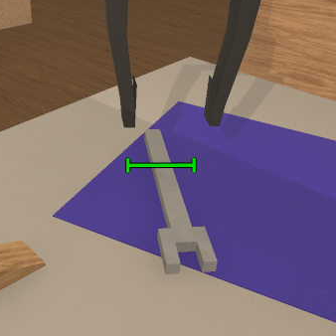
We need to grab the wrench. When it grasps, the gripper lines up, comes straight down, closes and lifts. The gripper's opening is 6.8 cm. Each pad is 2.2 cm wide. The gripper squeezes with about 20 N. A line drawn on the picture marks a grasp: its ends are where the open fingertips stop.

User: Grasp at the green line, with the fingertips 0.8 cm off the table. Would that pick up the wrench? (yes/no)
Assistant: yes
